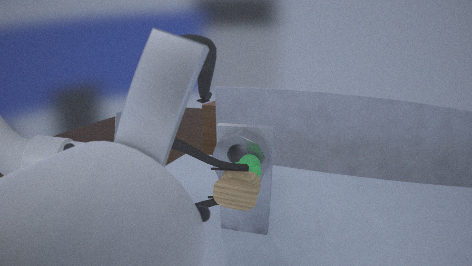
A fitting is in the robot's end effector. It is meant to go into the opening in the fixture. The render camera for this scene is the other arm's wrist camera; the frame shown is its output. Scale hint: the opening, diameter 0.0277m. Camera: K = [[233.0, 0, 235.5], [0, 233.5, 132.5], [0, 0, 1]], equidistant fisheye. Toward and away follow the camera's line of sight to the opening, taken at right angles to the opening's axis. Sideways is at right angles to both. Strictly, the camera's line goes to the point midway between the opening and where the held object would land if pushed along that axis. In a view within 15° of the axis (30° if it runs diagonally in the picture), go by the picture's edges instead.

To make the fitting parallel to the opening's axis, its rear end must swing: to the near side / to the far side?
Far side
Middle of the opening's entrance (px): [238, 155]
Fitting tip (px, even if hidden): [249, 164]
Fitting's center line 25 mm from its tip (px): [246, 171]
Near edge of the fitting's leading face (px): [255, 156]
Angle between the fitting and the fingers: 64°
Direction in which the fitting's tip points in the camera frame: [0.22, -0.20, 0.96]

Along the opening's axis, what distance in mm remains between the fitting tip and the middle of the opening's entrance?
Can't tell exactly at this size: roughly 0 to 20 mm. A closer look would help.
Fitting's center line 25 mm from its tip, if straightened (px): [245, 173]
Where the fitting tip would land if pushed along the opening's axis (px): [250, 162]
